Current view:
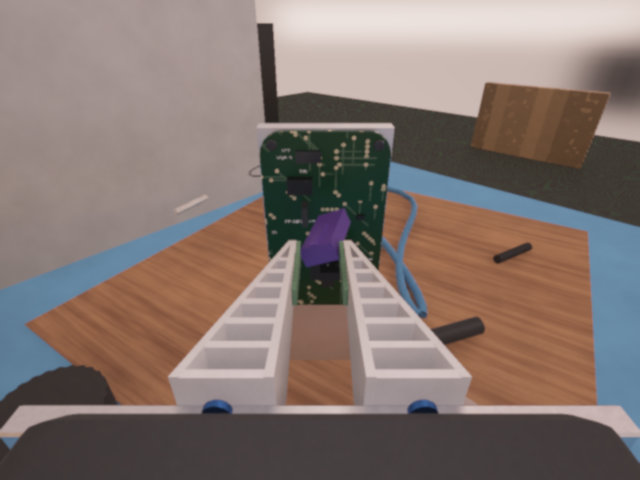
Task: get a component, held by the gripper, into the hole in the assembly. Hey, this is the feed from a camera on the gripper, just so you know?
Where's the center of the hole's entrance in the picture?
(332,266)
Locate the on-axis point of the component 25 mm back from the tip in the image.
(319,252)
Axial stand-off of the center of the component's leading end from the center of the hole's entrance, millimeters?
7 mm
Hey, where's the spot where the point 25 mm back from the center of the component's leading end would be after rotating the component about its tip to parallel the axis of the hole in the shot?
(337,252)
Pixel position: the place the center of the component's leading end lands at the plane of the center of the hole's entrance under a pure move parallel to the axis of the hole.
(334,210)
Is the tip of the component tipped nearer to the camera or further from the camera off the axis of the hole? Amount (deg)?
0.0°
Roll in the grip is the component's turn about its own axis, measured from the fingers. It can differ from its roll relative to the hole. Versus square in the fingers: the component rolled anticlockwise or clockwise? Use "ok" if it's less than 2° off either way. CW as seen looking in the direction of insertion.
anticlockwise
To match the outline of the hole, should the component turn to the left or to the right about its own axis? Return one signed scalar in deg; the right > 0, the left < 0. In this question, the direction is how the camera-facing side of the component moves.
24.8
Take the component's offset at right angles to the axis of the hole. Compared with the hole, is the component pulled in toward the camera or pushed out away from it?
Pulled in
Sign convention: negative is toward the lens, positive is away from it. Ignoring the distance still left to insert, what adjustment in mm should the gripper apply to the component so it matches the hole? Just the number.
29
